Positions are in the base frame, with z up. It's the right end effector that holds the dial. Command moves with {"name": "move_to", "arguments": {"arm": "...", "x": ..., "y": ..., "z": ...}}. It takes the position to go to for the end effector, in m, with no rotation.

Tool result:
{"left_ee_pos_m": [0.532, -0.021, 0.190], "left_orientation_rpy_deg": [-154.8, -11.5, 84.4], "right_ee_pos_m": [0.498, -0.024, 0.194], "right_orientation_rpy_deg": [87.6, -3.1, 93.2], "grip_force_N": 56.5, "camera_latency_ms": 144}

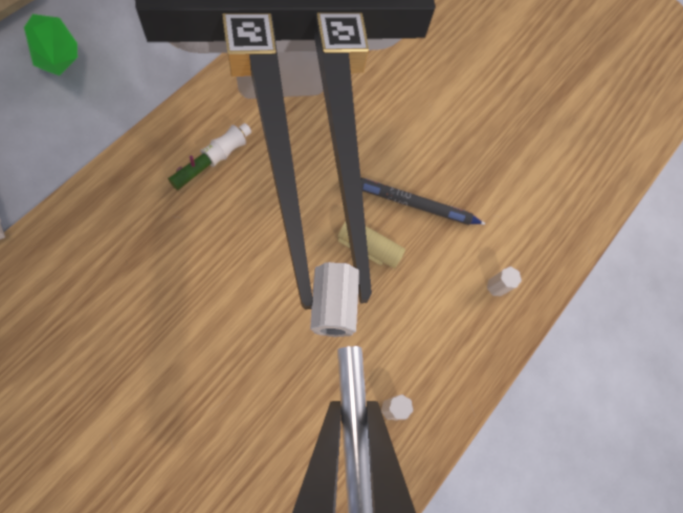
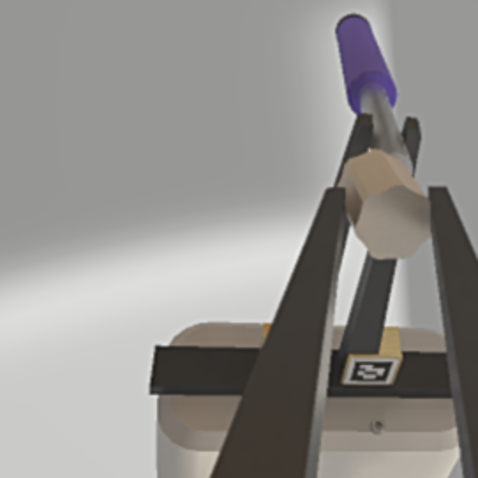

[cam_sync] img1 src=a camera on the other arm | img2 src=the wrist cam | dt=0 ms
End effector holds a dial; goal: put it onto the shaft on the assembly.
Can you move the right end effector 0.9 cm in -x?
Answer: {"name": "move_to", "arguments": {"arm": "right", "x": 0.489, "y": -0.024, "z": 0.194}}
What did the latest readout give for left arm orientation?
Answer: [-154.8, -11.5, 84.4]
